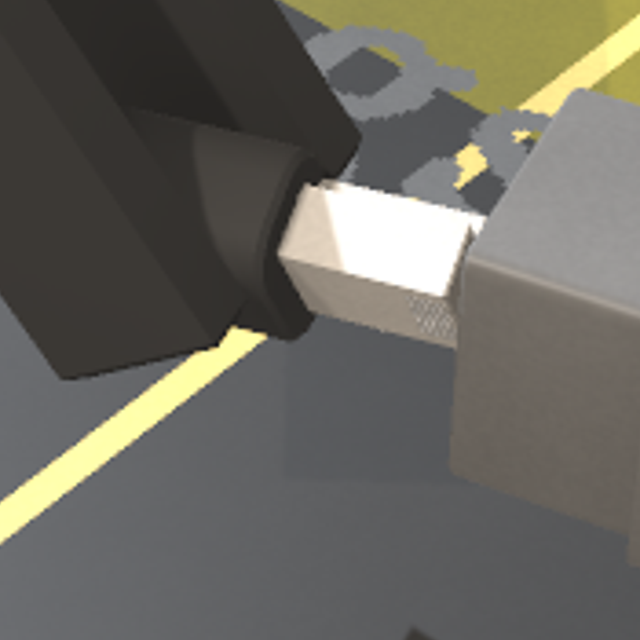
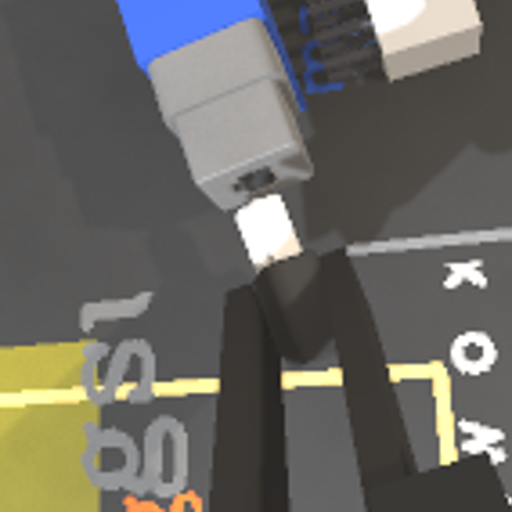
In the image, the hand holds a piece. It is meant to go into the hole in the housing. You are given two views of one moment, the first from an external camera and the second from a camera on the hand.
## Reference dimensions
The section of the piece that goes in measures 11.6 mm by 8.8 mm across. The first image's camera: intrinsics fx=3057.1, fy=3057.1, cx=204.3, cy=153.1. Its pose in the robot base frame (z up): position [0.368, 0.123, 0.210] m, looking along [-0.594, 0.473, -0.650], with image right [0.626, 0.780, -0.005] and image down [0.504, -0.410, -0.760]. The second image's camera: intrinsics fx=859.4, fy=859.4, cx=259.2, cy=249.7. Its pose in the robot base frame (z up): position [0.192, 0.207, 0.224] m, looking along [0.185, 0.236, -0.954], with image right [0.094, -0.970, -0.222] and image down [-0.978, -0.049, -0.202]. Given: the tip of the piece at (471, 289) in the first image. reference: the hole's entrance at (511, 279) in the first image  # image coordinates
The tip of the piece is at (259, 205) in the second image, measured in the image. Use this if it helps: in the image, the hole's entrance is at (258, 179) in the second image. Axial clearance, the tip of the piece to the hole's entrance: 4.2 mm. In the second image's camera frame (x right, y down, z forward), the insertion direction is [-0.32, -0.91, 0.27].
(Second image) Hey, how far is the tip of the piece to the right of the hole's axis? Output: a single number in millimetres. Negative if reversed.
-1.7

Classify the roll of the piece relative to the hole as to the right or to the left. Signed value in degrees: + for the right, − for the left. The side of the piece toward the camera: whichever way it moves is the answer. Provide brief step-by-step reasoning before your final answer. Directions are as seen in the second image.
Across its tip, its midline runs from (241, 210) to (276, 200)
Matched to the hole, that would run from (241, 213) to (276, 198)
So it's rolled about 26° to the right
Answer: 26

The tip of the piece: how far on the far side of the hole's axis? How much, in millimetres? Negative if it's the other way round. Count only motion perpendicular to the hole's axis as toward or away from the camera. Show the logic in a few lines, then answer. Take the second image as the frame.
The second image: tip at (259, 205), hole at (258, 179)
The first image: tip at (471, 289), hole at (511, 279)
Let g be the gap along the axis, d the offset away from the second image's camera, and s the offset to the right in the second image
s ≈ -1.7 mm
In the second image it looks 5.6 mm out along the axis: 0.94 g + 0.34 d = 5.6
In the first image it looks 1.8 mm across the axis (down is positive): 0.62 d + 0.78 s = 1.8
Solving: g = 4.1 mm, d = 5.0 mm
Answer: 5.0

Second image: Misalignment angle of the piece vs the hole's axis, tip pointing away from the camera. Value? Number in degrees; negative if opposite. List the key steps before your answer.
If it were straight, the piece would be seen about 72° from end-on
It's seen about 76° from end-on
Its tail end leans 76 - 72 = 4° further from the camera, so its tip points nearer to the camera
Answer: -4
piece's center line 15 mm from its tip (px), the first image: (304, 248)
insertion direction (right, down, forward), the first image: [0.89, 0.29, -0.35]
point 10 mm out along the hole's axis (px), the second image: (272, 219)
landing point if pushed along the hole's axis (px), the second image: (253, 189)
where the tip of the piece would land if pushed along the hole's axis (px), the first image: (519, 305)

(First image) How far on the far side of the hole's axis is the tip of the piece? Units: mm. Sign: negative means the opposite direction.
5.1

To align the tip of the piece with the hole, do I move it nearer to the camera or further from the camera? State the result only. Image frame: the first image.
nearer
